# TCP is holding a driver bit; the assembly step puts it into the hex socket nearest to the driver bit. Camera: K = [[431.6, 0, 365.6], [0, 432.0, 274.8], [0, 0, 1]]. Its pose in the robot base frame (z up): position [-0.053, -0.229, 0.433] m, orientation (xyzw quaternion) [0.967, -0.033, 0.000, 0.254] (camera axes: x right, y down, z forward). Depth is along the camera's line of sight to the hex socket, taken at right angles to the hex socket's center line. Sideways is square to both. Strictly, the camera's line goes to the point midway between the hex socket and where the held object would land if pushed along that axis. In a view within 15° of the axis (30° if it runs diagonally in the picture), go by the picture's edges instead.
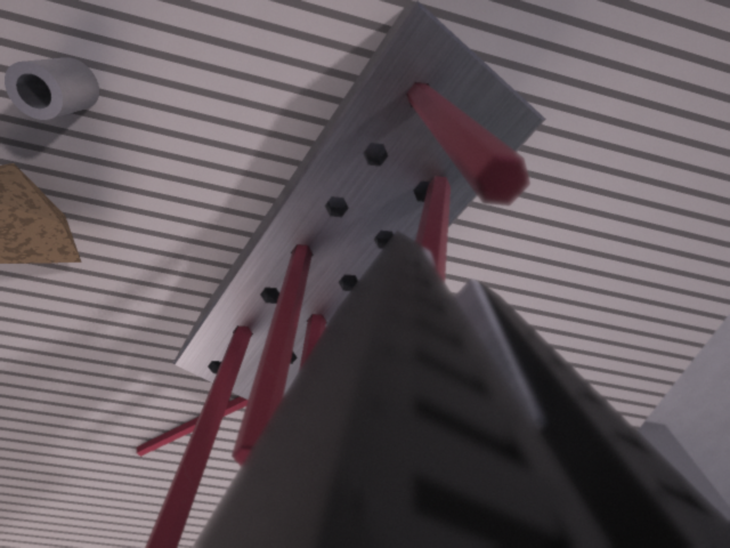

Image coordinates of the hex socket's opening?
(425, 191)
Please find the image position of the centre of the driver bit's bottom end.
(439, 185)
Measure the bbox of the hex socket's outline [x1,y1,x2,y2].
[413, 180, 436, 202]
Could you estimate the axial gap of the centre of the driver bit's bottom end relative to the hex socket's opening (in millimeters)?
0.7 mm
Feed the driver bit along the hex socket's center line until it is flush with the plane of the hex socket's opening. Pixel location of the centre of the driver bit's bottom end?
(439, 185)
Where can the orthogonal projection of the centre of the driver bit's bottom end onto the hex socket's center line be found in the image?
(425, 192)
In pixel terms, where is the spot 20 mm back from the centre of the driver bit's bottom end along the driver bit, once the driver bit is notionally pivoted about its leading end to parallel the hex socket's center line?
(452, 209)
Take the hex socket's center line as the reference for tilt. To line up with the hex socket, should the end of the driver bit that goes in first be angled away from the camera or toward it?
toward
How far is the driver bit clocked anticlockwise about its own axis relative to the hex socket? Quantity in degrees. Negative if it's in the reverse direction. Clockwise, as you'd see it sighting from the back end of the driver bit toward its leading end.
3
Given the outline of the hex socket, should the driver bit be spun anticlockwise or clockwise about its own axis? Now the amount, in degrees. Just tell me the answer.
clockwise, 3°
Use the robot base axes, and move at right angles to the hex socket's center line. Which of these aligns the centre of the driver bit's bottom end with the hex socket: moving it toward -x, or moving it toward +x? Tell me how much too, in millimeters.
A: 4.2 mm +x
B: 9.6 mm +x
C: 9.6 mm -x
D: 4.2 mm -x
D
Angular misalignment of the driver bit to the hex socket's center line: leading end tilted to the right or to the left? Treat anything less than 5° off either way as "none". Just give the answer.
right
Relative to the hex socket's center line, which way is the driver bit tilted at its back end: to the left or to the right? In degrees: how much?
left, 9°
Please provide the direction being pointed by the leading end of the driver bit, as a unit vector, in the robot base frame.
[0.20, -0.06, -0.98]
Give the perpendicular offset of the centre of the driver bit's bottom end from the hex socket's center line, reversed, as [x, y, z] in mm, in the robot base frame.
[-4.2, -1.8, 0.0]
